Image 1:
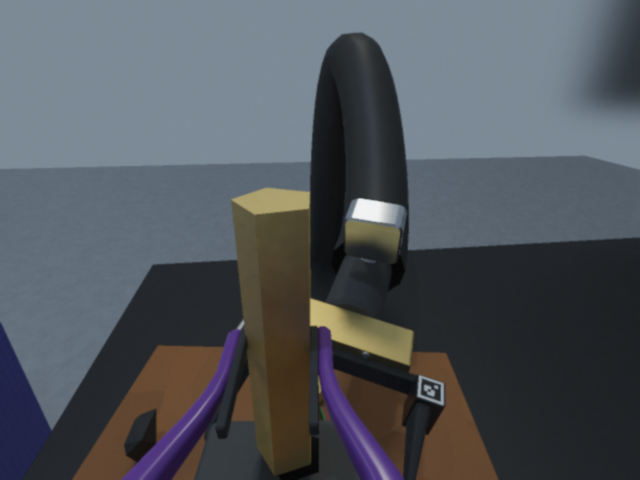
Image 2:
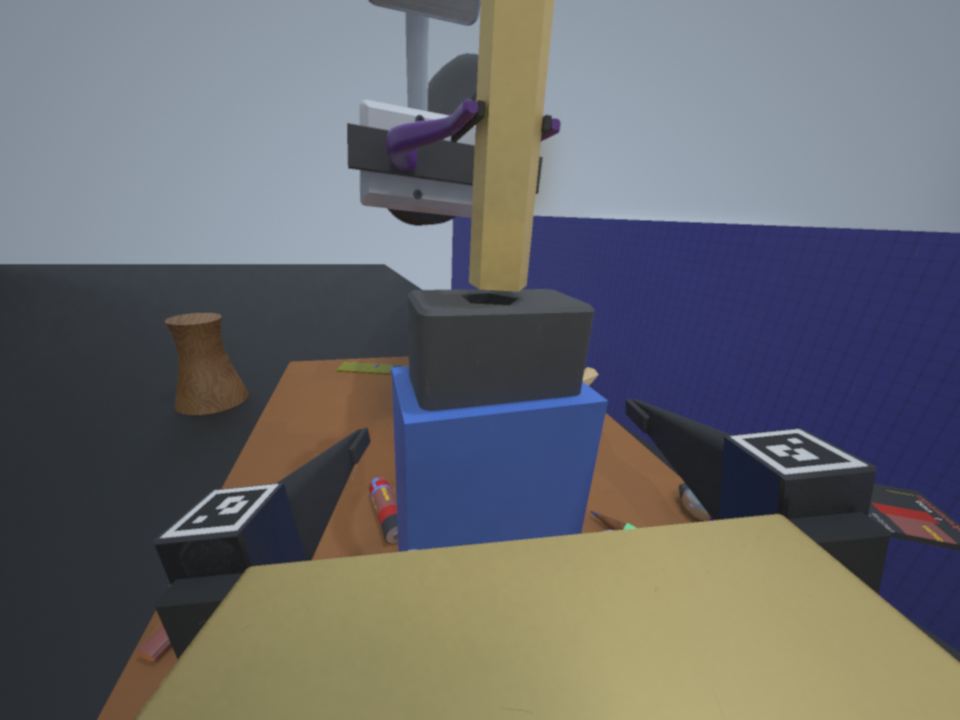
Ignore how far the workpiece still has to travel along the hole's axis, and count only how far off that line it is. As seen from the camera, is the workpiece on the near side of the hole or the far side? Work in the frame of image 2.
far
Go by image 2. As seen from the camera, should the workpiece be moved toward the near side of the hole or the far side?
near
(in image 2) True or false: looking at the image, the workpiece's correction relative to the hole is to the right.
False
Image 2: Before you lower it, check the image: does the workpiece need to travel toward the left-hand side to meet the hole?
Yes
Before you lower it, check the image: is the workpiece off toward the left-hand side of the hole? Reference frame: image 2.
No
